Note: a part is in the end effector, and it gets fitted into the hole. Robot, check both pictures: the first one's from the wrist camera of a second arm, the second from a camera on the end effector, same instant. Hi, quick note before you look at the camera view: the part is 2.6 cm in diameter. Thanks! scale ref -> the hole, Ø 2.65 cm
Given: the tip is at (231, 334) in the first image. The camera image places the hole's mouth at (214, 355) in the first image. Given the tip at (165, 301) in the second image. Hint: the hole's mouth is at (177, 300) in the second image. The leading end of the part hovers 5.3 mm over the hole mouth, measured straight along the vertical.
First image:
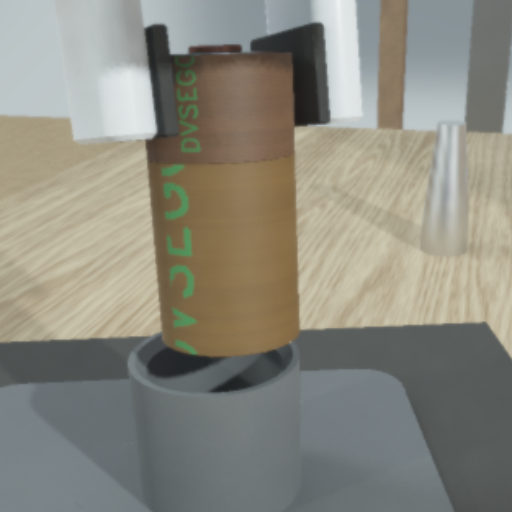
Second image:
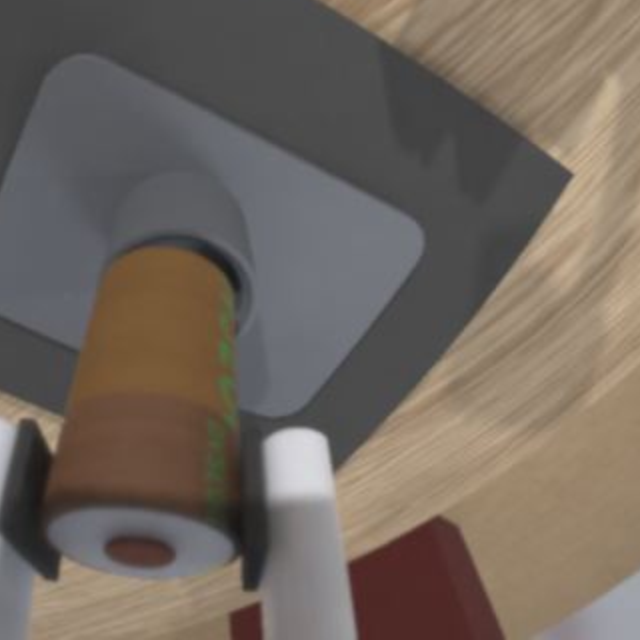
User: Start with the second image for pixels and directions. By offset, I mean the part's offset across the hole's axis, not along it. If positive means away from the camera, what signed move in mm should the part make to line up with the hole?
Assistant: +3.5 mm
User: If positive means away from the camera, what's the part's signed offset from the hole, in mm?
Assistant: -3.5 mm
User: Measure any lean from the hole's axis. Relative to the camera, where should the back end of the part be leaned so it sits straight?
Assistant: Toward the camera
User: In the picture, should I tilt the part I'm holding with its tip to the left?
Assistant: Yes
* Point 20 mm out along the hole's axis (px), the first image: (208, 257)
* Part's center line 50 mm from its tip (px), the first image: (215, 53)
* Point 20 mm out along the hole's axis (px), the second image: (175, 366)
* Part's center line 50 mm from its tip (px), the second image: (139, 548)
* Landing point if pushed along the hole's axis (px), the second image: (166, 285)
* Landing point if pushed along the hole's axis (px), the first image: (232, 359)
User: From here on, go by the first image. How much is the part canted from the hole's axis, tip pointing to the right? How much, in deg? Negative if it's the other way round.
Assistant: 0
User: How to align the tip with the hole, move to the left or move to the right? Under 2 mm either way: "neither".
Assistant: Left
